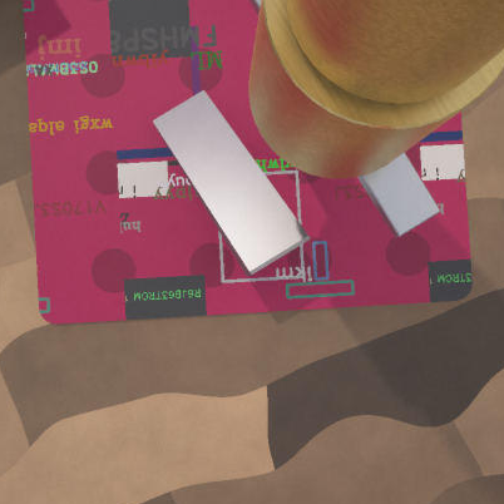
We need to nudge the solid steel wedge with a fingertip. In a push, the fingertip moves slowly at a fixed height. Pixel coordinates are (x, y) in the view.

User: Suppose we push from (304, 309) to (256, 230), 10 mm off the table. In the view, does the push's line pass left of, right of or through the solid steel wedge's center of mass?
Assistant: Through it

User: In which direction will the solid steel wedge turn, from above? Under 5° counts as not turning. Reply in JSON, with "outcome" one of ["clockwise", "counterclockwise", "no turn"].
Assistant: {"outcome": "no turn"}
